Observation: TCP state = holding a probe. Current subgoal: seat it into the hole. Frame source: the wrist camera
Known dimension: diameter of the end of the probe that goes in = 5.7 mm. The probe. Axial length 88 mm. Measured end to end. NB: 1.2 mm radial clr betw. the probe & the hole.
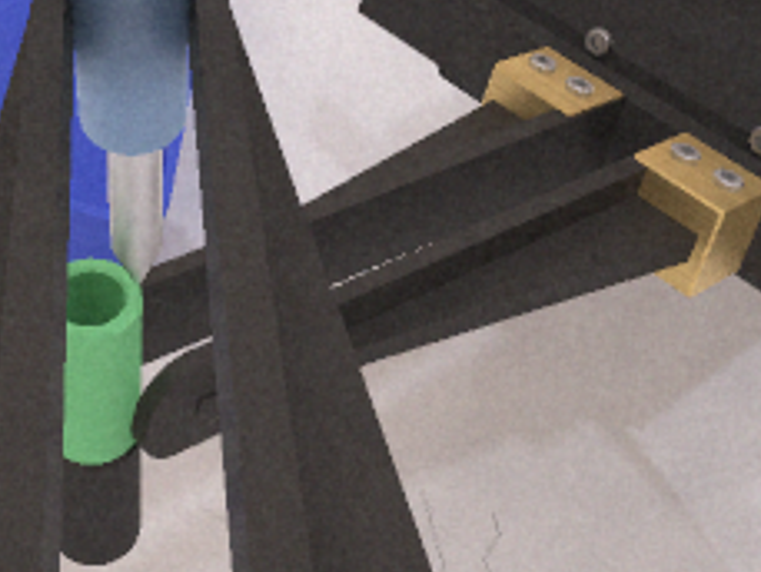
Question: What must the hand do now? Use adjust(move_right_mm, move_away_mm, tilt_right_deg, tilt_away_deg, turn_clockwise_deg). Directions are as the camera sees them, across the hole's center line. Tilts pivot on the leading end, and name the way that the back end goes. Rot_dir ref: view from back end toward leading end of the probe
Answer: adjust(-5.4, 0.4, 1, 12, 0)
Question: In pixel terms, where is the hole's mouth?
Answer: (90, 295)
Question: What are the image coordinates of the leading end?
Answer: (137, 281)
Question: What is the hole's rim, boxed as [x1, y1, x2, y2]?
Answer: [55, 269, 124, 323]
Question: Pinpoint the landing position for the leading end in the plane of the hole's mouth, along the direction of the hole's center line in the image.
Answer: (137, 297)
